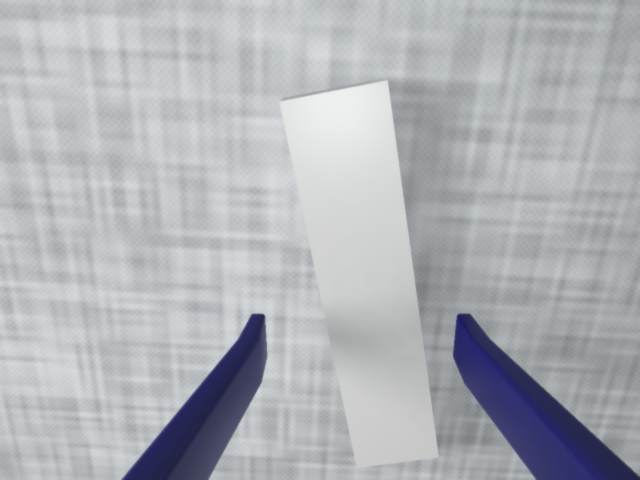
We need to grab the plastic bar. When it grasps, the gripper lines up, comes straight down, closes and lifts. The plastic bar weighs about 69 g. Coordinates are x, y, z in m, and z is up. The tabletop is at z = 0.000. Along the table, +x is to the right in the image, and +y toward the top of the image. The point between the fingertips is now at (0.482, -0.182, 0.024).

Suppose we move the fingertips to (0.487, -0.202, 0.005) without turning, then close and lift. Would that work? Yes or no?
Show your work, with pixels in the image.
Open fingertips: (286, 355) and (451, 355)
Their height above the table: 0.005 m
Way in: clear.
The fingers overlap it by 0.010 m from their tips.
Width at the pads: 0.035 m
Once gripped, the pads press on it about 5° from head-on.
Weight: about 69 g
Center of mass: (368, 293), 0.029 m horizontally from the middle of where it's gripped
The pads can hold that.
Answer: Yes
